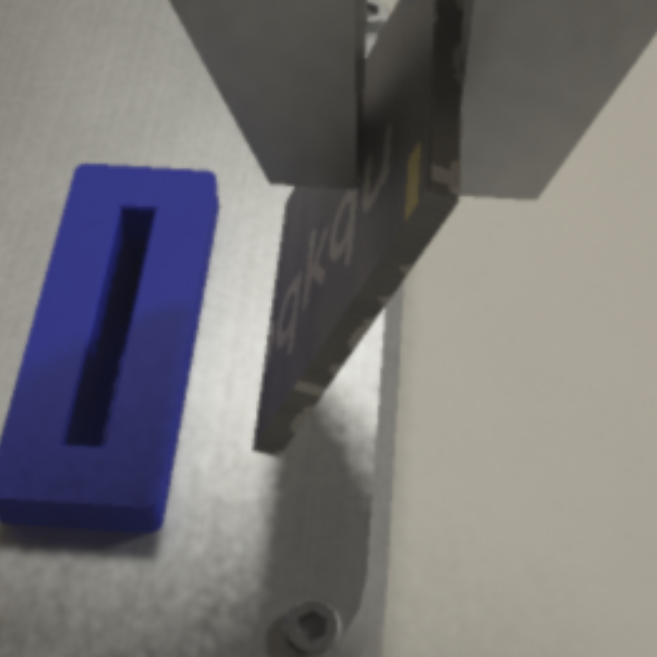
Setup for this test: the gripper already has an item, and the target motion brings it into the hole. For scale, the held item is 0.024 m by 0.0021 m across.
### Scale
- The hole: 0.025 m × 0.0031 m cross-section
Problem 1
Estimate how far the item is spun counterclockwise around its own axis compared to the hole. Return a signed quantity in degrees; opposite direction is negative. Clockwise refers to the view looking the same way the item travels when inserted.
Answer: 0.0
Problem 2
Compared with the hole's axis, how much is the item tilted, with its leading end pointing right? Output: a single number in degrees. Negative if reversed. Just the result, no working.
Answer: -20.1
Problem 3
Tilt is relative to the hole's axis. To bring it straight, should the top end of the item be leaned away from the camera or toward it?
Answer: Lean it 5.1 degrees away from the camera.
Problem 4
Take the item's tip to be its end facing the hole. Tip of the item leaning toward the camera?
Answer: No
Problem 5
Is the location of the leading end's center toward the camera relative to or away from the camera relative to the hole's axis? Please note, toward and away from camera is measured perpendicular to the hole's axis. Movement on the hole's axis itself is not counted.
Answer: Toward
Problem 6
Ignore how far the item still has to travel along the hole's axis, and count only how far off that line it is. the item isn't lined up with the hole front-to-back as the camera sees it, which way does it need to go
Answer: back, away from the camera
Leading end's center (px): [281, 322]
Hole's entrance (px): [112, 317]
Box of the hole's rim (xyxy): [63, 206, 154, 445]
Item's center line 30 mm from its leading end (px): [436, 71]
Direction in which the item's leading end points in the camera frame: [-0.38, 0.61, 0.70]
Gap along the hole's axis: 8 mm
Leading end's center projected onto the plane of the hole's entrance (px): [284, 380]
